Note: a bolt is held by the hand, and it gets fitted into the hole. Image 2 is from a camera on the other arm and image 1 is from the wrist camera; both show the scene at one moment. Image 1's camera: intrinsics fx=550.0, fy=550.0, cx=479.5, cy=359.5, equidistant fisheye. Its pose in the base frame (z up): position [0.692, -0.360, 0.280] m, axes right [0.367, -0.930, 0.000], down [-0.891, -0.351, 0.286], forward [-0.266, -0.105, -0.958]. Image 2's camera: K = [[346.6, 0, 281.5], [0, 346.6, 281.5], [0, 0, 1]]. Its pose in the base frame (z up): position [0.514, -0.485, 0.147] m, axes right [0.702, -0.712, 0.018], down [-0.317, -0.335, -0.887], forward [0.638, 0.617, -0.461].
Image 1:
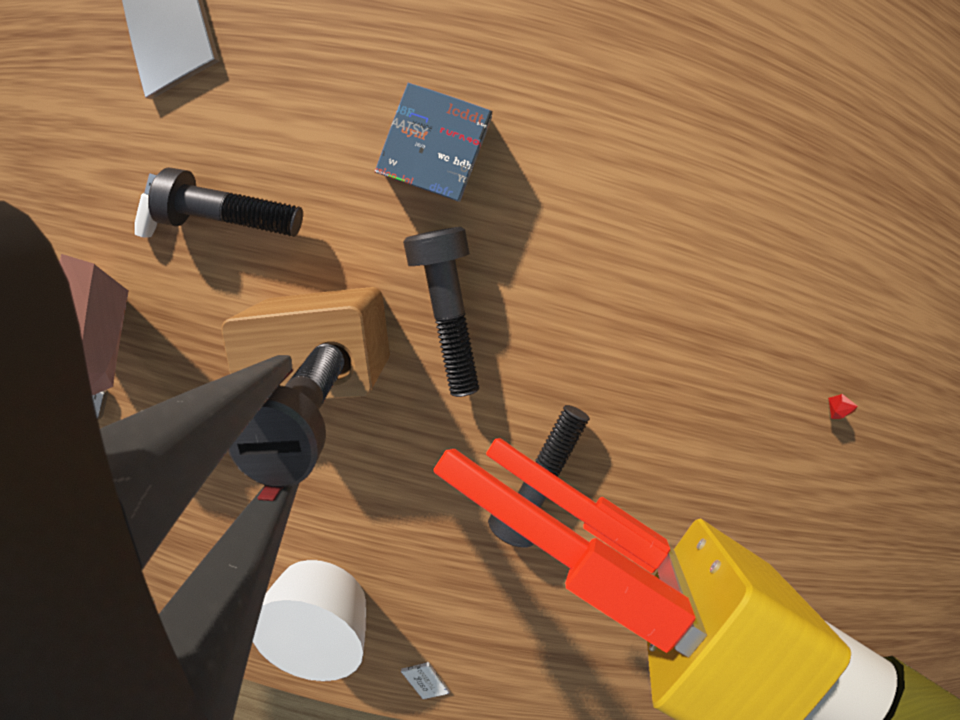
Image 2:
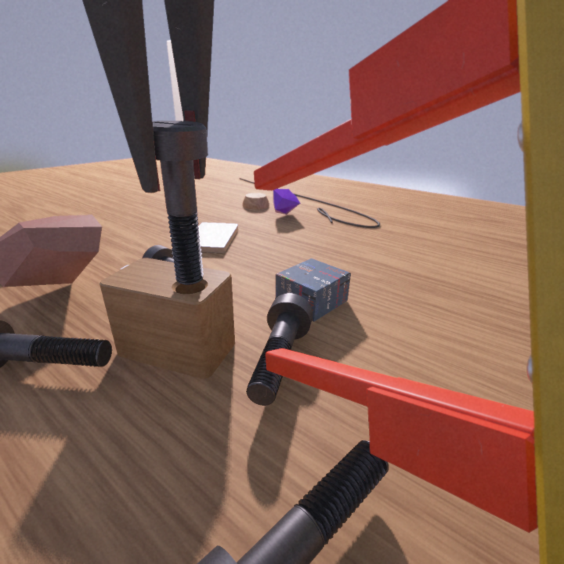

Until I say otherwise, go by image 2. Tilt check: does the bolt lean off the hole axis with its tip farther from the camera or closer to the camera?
Farther

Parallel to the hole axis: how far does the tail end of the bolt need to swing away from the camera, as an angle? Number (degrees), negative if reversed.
3

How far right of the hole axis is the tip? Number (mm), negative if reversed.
0.3
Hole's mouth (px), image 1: (332, 363)
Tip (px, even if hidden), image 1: (327, 360)
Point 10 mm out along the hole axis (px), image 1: (326, 370)
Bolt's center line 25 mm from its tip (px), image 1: (313, 380)
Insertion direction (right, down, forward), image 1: [0.00, -0.29, 0.96]
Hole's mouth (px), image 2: (190, 285)
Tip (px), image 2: (189, 278)
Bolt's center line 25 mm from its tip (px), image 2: (185, 238)
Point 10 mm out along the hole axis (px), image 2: (188, 269)
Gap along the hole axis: 3.0 mm
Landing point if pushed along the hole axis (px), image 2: (190, 283)
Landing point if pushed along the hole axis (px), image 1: (329, 358)
